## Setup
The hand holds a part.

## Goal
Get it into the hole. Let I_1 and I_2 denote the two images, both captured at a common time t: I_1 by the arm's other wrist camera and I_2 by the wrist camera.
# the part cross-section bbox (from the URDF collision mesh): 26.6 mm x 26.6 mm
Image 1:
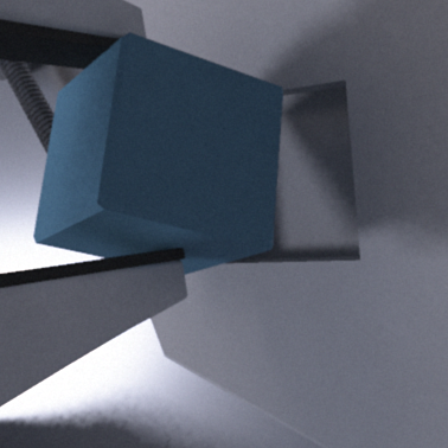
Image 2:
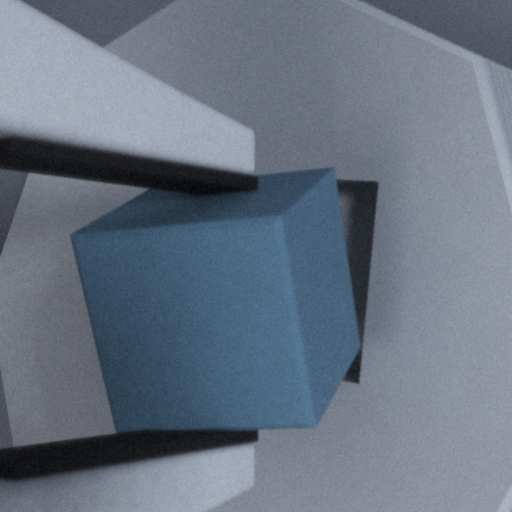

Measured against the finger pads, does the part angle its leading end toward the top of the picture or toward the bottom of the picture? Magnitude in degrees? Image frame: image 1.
Down, 19.4°
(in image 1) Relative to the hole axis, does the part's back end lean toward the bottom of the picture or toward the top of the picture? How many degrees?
Up, 15.9°
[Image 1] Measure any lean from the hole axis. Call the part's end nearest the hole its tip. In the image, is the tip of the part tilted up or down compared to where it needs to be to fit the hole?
down
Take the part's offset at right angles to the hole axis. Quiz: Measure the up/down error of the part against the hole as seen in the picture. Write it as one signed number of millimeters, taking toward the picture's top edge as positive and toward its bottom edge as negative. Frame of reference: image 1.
-1.4 mm
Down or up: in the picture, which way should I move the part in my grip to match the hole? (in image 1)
up
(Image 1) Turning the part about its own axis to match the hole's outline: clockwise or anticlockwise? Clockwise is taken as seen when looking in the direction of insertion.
Clockwise
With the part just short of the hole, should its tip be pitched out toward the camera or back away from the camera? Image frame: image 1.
Back away from the camera
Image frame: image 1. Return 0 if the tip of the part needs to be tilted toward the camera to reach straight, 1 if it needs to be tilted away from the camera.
1
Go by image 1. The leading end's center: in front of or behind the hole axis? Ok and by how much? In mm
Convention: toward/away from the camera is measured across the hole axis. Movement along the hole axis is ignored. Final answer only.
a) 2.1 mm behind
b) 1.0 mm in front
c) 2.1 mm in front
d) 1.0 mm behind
a
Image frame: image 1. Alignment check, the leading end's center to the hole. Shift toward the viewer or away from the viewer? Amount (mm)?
Toward, 2.1 mm
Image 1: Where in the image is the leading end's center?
(235, 186)
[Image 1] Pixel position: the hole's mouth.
(276, 176)
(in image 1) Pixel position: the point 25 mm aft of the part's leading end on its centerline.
(96, 147)
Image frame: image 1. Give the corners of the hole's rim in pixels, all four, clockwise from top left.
(202, 102), (345, 79), (360, 260), (213, 263)
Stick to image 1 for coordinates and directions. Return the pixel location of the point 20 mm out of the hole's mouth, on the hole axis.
(207, 179)
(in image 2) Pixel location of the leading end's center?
(260, 264)
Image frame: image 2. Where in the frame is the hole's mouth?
(289, 273)
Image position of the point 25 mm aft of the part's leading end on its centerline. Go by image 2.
(201, 324)
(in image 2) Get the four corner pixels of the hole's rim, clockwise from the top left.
(226, 173), (378, 181), (359, 384), (210, 355)
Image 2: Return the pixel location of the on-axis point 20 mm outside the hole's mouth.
(199, 269)
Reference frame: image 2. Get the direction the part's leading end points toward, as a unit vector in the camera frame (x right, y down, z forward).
[0.21, -0.33, 0.92]
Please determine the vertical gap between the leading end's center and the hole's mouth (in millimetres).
9.6 mm
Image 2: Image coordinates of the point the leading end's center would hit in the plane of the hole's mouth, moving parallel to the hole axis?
(301, 267)
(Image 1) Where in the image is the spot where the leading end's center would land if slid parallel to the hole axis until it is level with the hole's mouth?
(266, 184)
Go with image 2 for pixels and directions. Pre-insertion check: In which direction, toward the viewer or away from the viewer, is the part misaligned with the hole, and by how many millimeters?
Toward the viewer, 2.2 mm
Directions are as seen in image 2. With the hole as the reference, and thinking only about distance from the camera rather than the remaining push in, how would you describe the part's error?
Closer to the camera than the target
